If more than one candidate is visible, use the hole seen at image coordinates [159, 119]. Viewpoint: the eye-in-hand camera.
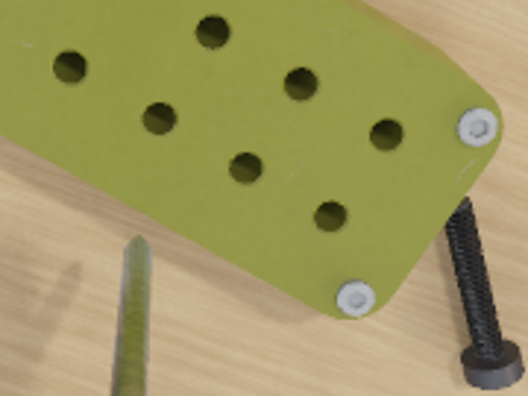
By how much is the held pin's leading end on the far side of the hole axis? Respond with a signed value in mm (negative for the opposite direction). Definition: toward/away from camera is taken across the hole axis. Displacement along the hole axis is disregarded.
11.2
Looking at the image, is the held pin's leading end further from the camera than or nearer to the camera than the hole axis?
Further
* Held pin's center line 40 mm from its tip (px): (129, 379)
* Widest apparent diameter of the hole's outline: 34 px
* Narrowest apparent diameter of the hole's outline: 32 px
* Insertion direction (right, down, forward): [0.00, -0.30, 0.96]
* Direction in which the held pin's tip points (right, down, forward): [0.00, -0.30, 0.96]
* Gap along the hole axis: 21.2 mm
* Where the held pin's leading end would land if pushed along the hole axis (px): (142, 186)
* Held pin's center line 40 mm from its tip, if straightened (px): (129, 379)
